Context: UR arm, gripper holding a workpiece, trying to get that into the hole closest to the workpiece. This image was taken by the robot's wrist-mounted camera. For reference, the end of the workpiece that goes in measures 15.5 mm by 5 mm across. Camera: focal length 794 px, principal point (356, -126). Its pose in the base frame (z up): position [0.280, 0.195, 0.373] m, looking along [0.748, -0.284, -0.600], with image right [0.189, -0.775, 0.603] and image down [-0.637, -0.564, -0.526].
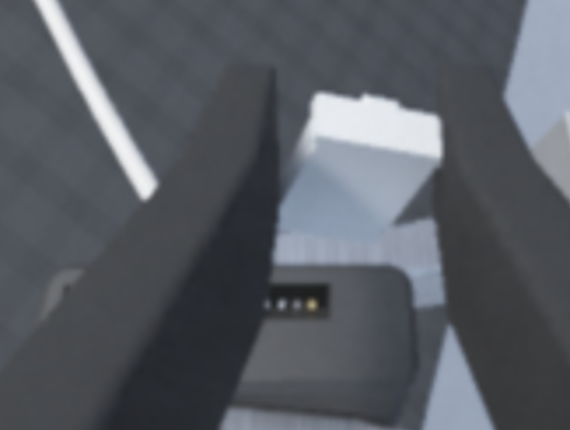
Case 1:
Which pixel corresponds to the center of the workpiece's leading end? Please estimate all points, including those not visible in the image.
(322, 219)
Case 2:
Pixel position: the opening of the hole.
(282, 301)
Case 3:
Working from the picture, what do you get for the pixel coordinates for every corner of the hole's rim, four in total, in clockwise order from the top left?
(234, 283), (330, 283), (330, 319), (231, 320)
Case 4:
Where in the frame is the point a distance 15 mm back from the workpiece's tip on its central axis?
(356, 167)
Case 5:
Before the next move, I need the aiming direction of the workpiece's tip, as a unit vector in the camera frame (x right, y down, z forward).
[-0.32, 0.72, 0.61]
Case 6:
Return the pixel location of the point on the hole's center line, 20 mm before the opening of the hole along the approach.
(282, 247)
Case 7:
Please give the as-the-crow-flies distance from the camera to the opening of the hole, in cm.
14.9 cm
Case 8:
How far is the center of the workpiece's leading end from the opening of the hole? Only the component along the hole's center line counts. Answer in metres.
0.0288 m
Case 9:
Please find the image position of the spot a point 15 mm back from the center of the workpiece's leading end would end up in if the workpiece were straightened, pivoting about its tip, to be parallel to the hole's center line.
(326, 165)
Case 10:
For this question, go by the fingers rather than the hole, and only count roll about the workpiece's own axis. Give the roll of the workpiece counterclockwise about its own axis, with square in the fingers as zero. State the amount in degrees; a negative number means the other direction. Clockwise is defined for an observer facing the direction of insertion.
0
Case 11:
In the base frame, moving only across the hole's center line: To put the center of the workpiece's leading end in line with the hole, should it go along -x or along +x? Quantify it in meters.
-x, 0.0013 m
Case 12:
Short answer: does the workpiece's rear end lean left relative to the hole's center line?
no
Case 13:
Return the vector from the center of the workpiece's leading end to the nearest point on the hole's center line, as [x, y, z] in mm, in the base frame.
[-1.3, 4.5, -3.0]
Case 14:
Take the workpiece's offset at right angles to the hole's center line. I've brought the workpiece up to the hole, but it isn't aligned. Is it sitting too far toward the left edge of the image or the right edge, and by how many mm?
The right edge, 5.5 mm
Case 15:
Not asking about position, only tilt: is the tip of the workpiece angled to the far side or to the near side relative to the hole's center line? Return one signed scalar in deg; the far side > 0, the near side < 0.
-1
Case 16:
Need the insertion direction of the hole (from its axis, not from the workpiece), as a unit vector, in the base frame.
[0.00, -0.56, -0.83]
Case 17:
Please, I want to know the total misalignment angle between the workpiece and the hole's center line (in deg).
15°
